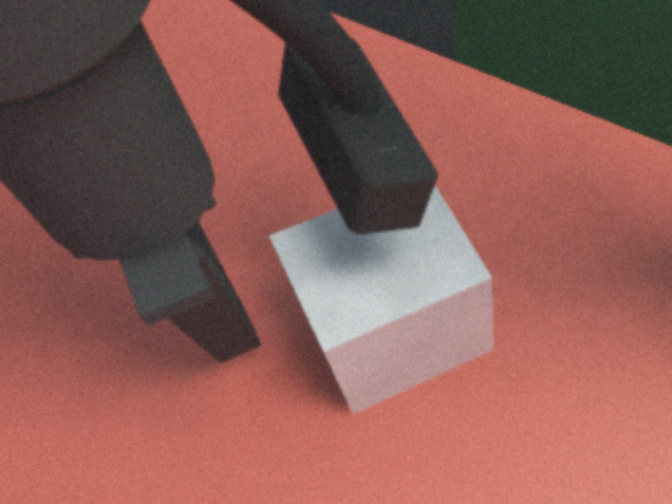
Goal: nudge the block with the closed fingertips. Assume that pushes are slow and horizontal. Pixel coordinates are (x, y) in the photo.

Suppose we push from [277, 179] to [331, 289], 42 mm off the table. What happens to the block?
It slides, and turns counterclockwise by about 25° (seen from above).
